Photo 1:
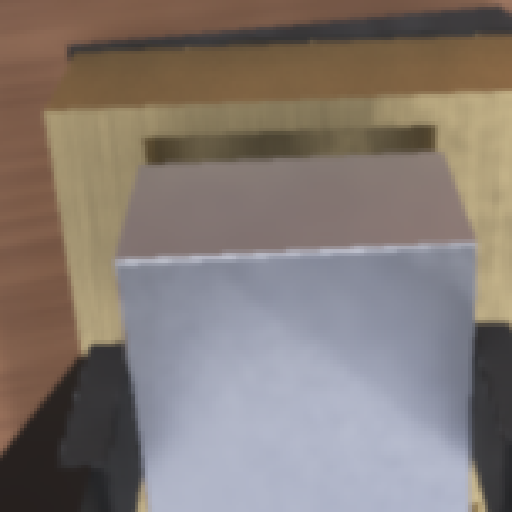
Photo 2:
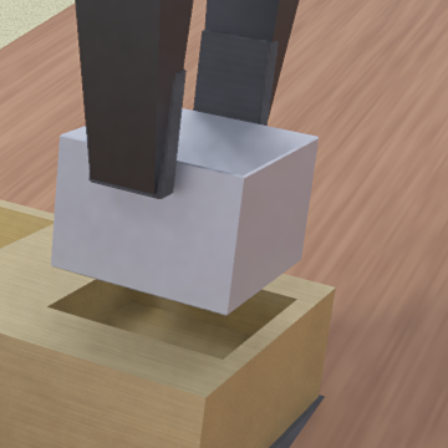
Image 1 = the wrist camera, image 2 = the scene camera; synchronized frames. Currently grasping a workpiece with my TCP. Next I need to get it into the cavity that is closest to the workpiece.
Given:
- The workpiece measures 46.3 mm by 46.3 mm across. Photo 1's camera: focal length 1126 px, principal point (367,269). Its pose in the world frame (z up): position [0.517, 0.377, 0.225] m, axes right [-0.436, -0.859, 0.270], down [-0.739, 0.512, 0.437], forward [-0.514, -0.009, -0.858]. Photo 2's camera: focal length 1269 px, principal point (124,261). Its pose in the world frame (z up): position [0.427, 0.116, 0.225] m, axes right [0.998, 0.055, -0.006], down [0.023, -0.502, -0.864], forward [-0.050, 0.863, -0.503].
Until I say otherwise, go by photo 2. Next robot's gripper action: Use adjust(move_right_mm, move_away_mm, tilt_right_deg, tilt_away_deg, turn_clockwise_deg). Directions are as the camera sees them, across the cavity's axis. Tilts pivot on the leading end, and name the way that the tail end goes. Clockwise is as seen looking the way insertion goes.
adjust(0.1, -0.1, 0, 0, 0)
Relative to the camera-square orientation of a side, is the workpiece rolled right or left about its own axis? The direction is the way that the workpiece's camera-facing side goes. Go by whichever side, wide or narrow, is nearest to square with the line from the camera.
left
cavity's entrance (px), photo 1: (297,261)
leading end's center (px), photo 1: (299,290)
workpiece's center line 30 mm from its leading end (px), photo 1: (304,393)
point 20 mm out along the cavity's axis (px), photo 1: (300,319)
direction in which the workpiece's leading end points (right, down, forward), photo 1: [-0.08, -0.46, 0.89]
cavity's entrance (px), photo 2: (175,302)
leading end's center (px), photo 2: (179,263)
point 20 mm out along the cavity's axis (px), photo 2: (184,227)
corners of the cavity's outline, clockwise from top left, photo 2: (46,306), (137,255), (297,299), (222,359)
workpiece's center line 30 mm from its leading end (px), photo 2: (192,146)
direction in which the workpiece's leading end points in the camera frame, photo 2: [-0.09, 0.93, 0.35]
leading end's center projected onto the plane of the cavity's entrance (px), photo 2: (175,302)
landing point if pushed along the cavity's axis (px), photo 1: (297,261)
